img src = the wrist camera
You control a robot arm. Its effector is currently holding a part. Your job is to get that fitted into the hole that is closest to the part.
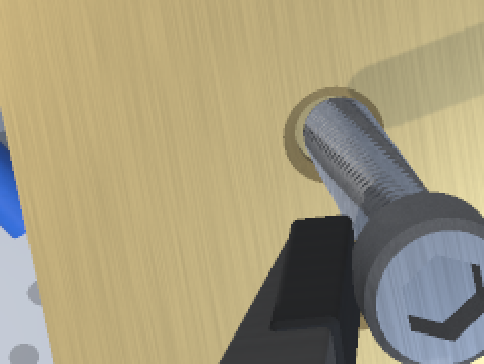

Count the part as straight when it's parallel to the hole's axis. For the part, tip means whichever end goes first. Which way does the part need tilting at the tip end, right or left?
Right
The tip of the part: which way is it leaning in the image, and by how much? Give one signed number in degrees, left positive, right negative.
4°
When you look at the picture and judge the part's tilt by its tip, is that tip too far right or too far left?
The tip is too far left.
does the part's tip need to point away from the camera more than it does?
no
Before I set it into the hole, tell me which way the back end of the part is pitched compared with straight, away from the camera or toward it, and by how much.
Toward the camera by 3°
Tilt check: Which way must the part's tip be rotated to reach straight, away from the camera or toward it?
The tip must be rotated 3° toward the camera.
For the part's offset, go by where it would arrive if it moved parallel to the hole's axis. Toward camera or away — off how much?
3.3 mm toward the camera.
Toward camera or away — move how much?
3.3 mm away from the camera.
